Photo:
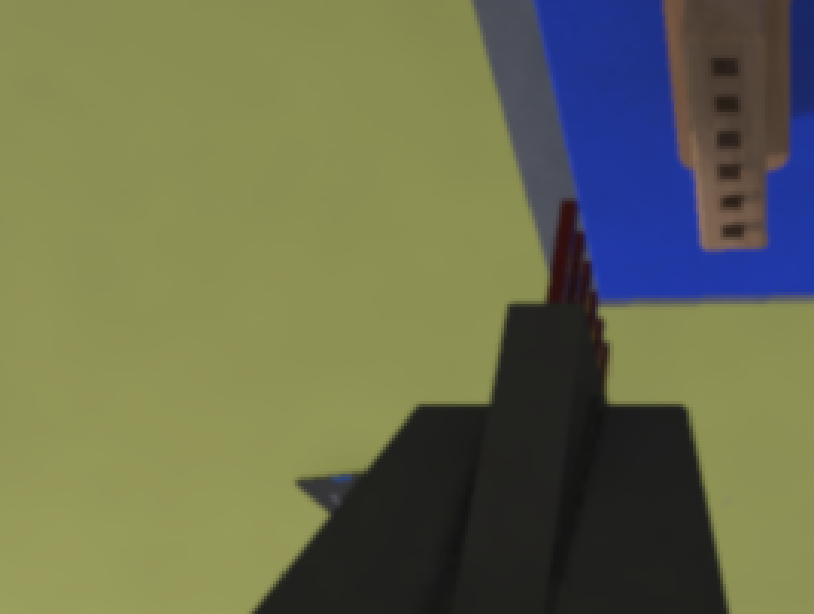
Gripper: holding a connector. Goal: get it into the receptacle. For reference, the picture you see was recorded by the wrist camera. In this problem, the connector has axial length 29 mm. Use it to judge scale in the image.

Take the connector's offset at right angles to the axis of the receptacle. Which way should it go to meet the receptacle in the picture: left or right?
Right
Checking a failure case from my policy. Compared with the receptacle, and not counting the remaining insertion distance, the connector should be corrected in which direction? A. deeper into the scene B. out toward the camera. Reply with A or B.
B
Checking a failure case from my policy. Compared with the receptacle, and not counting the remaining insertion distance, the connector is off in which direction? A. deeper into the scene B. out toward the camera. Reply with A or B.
A
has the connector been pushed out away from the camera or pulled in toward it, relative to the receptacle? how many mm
pushed out away from the camera, 6 mm
